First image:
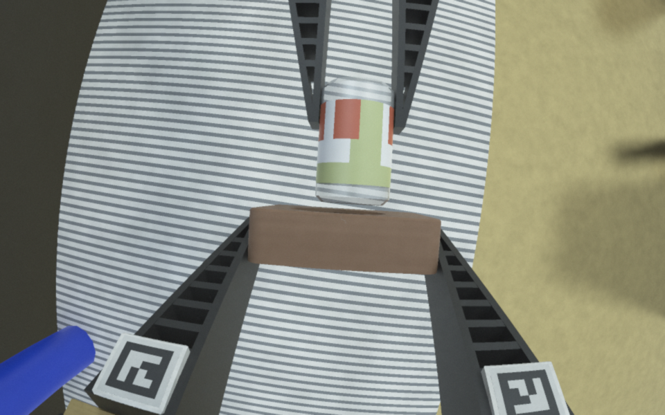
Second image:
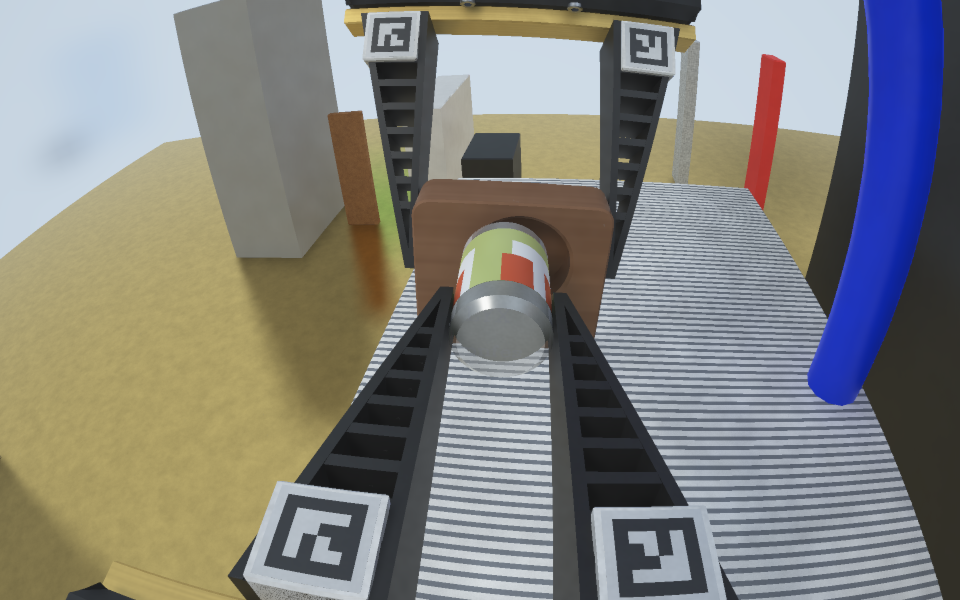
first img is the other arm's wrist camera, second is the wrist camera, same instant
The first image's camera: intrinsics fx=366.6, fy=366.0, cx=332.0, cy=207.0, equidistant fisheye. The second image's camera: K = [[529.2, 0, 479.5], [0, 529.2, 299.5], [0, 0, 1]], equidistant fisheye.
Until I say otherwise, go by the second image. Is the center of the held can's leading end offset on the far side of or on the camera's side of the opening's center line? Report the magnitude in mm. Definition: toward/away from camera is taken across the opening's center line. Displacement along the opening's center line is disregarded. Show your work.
The second image: leading end at (505, 256), opening at (519, 265)
The first image: leading end at (351, 203), opening at (337, 210)
Let g be the gap along the axis, d the offset away from the second image's camera, and s the offset to the right in the second image
s ≈ -4.3 mm
In the second image it looks -2.4 mm out along the axis: 0.51 g + 0.86 d + 0.02 s = -2.4
In the first image it looks 2.6 mm out along the axis: 1.0 g + 0.04 d = 2.6
Solving: g = 2.8 mm, d = -4.3 mm
Answer: 4.3 mm to the camera's side
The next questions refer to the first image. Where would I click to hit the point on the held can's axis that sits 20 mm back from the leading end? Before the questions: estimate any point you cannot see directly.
(355, 141)
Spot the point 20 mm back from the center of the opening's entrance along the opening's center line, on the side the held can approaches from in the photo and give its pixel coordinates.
(341, 151)
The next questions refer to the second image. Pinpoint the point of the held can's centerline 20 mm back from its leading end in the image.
(503, 296)
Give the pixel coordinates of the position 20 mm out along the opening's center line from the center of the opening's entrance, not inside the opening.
(519, 304)
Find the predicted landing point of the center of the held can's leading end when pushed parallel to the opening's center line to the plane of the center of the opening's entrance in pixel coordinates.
(505, 251)
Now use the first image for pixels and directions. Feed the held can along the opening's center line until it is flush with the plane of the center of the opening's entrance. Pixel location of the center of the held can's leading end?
(351, 212)
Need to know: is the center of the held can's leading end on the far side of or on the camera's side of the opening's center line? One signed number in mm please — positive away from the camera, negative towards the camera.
-4.3
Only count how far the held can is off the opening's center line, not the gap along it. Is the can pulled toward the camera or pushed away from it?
pulled
